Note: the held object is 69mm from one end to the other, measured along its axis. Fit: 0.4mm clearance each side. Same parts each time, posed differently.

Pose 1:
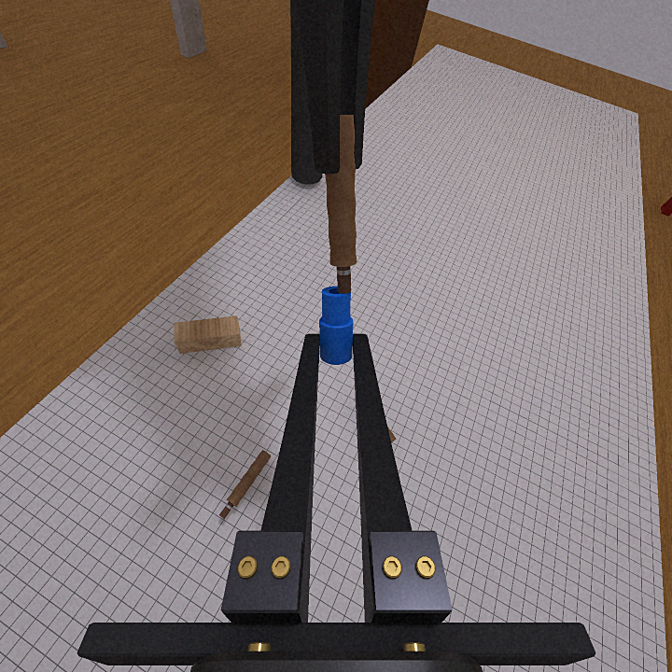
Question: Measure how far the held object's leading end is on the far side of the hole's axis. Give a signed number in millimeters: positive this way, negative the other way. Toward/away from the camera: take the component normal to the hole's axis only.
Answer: -0.9
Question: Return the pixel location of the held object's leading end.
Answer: [344, 291]

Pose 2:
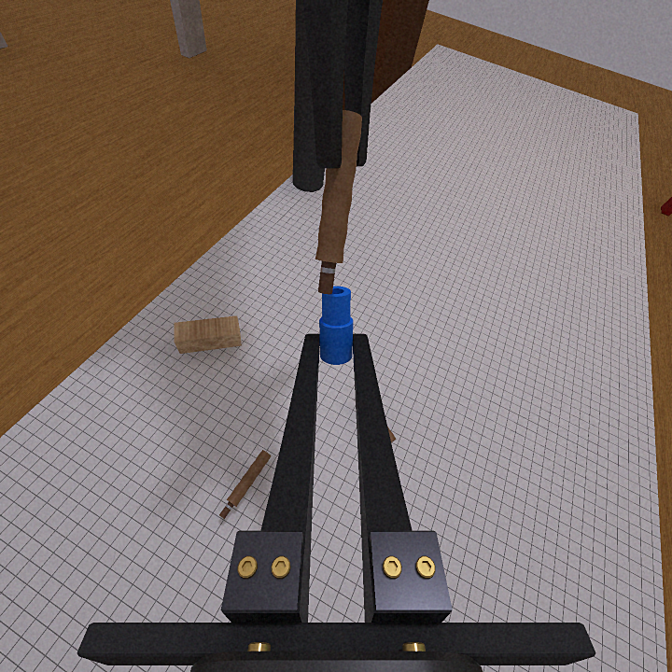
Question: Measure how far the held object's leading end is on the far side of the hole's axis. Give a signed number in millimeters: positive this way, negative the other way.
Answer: -10.1
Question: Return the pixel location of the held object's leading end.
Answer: [325, 292]

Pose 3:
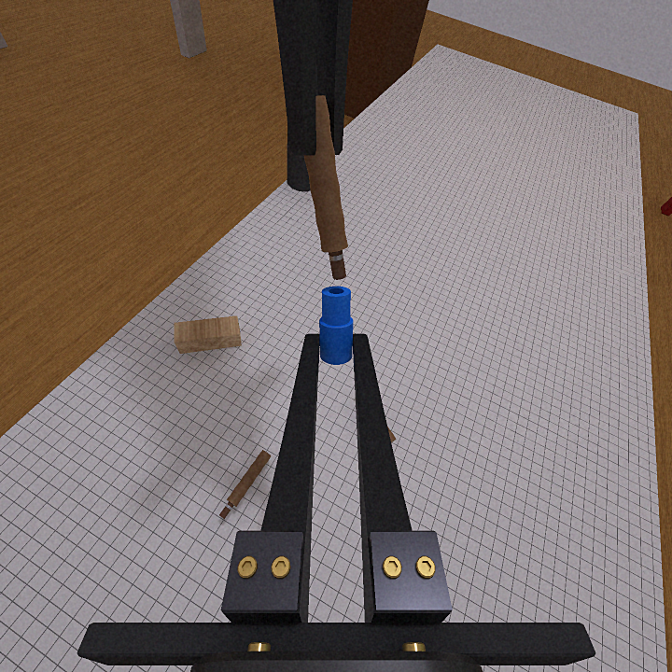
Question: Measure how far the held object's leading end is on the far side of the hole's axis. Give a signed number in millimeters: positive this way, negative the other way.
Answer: 0.8
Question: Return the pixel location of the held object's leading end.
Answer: [339, 277]

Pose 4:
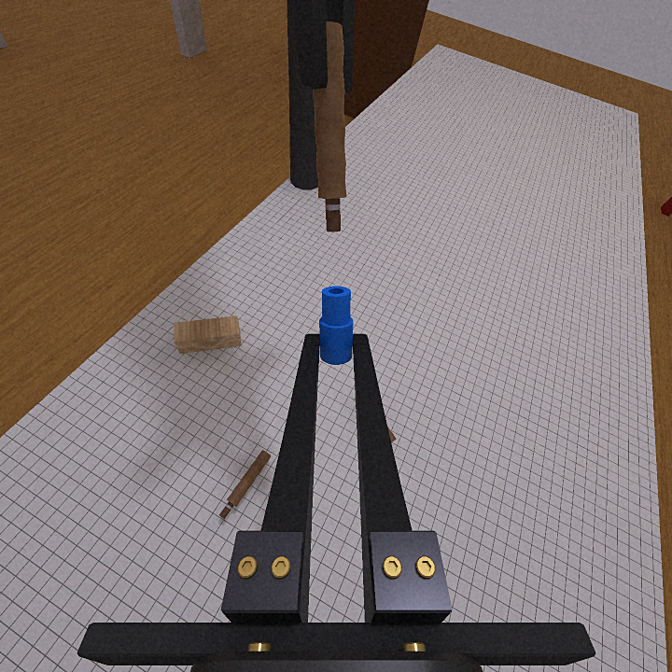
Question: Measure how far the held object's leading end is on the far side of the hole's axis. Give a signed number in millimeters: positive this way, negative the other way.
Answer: 3.3
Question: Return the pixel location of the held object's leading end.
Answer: [333, 230]

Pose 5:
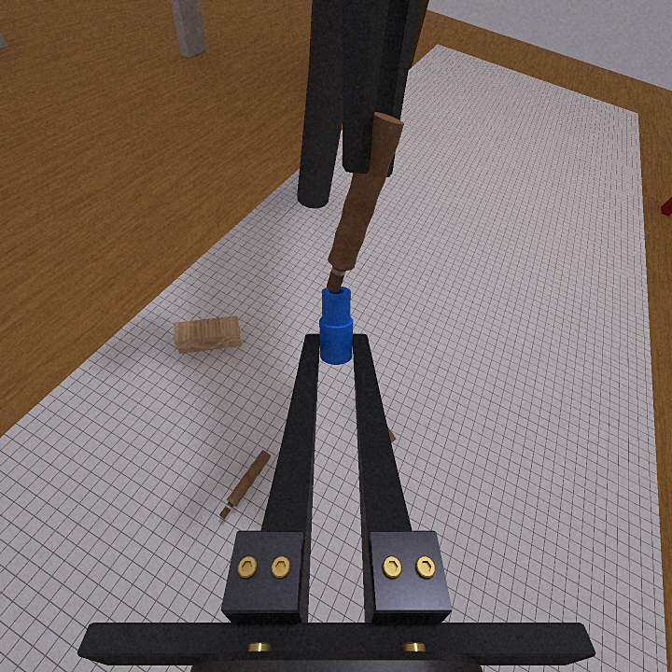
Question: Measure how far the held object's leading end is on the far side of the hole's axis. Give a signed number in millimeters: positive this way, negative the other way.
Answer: -3.4
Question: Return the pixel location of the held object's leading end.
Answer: [333, 287]

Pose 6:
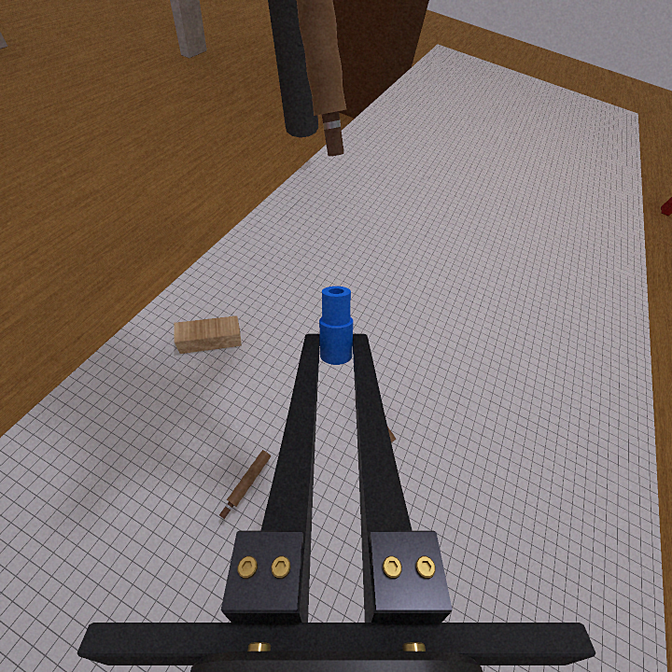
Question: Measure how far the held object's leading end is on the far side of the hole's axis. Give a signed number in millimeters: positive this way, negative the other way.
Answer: -2.1
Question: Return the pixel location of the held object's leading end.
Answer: [336, 154]

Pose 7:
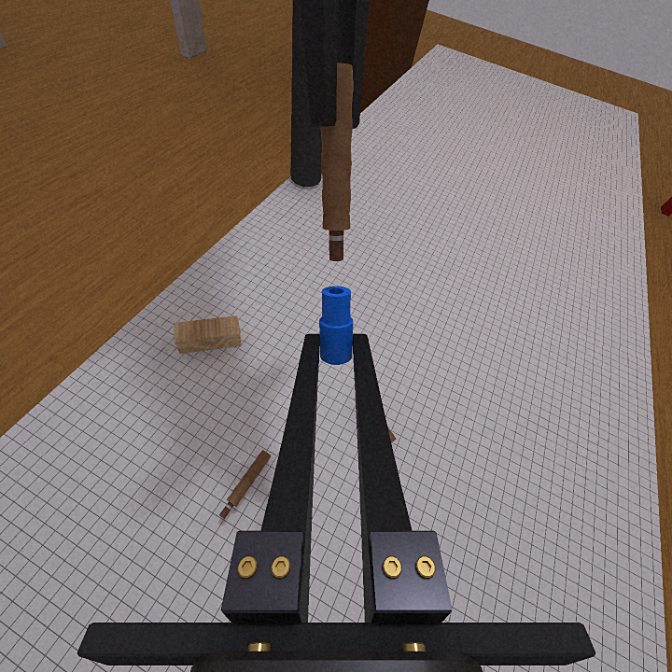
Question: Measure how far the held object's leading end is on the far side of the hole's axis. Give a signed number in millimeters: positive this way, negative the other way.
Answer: 0.0
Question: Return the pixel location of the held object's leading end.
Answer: [336, 259]

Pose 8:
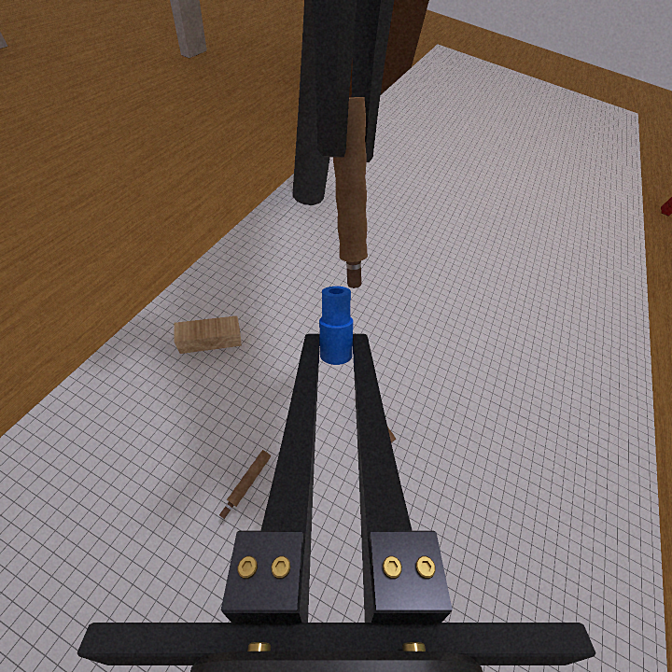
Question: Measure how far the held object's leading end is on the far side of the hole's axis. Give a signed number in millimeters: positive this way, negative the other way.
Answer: -5.1
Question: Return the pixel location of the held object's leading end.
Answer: [354, 285]
